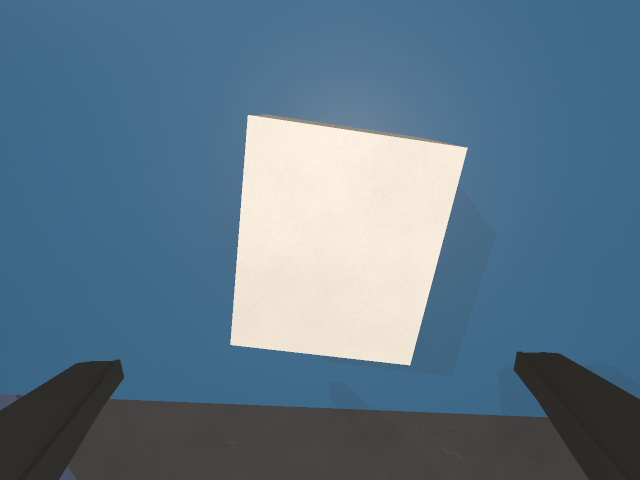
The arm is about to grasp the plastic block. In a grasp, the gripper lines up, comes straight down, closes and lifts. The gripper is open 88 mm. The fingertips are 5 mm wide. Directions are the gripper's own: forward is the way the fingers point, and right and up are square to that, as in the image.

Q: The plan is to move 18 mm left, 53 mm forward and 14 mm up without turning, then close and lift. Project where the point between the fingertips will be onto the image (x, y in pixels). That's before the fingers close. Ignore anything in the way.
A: (266, 235)

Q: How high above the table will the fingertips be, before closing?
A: 25 mm

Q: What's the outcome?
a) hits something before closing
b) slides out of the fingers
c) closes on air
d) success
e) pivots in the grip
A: a

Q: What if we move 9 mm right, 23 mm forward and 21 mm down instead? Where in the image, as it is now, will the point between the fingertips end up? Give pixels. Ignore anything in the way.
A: (349, 373)
